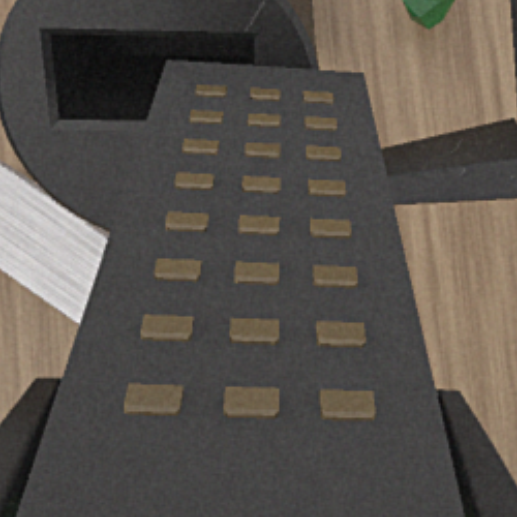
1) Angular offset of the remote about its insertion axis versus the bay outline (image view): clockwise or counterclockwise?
clockwise

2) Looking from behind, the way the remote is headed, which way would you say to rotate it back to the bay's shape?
Counterclockwise.

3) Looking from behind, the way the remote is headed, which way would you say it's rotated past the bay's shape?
Clockwise.

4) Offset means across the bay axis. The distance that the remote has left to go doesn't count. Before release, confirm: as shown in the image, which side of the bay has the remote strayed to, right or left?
Right

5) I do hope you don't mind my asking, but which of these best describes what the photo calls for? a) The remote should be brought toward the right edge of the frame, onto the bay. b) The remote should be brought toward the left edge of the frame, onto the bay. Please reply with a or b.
b

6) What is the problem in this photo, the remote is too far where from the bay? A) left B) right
B
